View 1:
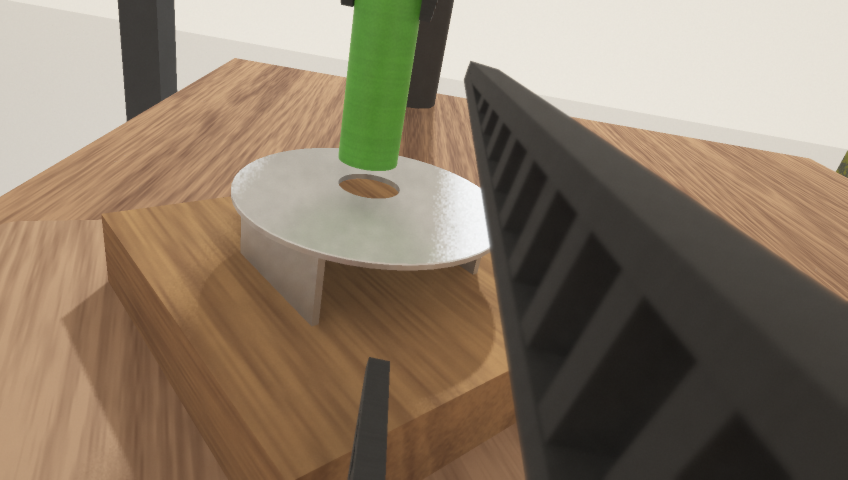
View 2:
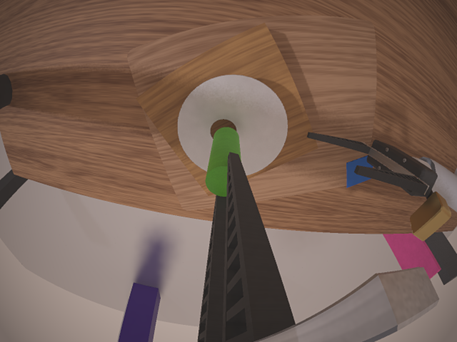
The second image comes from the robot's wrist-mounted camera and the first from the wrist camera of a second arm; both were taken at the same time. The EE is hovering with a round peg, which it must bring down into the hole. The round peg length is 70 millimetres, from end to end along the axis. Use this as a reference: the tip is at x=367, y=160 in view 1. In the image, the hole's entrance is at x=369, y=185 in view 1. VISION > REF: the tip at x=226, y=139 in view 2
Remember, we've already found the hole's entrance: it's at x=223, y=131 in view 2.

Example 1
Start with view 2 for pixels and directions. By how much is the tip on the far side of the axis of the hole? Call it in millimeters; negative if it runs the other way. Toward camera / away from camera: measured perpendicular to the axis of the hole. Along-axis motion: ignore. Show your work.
View 2: tip at x=226, y=139, hole at x=223, y=131
View 1: tip at x=367, y=160, hole at x=369, y=185
Let g be the gap along the axis, d the offset away from view 2's camera, and s the offset to the right in view 2
s ≈ 3.2 mm
In view 2 it looks 6.9 mm out along the axis: 0.37 g + 0.93 d - 0.02 s = 6.9
In view 1 it looks 10.4 mm out along the axis: 0.93 g - 0.05 d - 0.37 s = 10.4
Solving: g = 12.6 mm, d = 2.5 mm
Answer: 2.5
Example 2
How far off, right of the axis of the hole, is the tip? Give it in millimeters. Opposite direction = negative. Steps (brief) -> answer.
Tip at x=226, y=139, hole at x=223, y=131
Gap along the axis ≈ 12.7 mm
Pushed straight in, it lands at x=226, y=134
Its miss has a component of 3.1 px right
Scale that way ≈ 0.99 px/mm
Offset = 3.1 / 0.99 = 3.1 mm
Answer: 3.1
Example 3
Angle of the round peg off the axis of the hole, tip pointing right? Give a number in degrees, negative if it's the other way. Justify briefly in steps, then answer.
Tip at x=226, y=139
50 mm back along its center line: x=224, y=166
If it were straight, that would be at x=225, y=166
The difference has a component of 0.8 px left
At about 1.35 px/mm, that's 0.8 / 1.35 = 0.6 mm
Its rear end leans asin(0.6 / 50) = 1° that way, so its tip points right
Answer: 1
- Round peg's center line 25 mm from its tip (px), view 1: x=375, y=100
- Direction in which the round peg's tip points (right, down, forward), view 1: [-0.17, 0.88, 0.45]
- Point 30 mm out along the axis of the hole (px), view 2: x=222, y=144
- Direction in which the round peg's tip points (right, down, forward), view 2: [0.02, -0.56, 0.83]
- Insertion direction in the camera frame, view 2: [0.01, -0.56, 0.83]
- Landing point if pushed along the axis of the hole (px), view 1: x=364, y=188
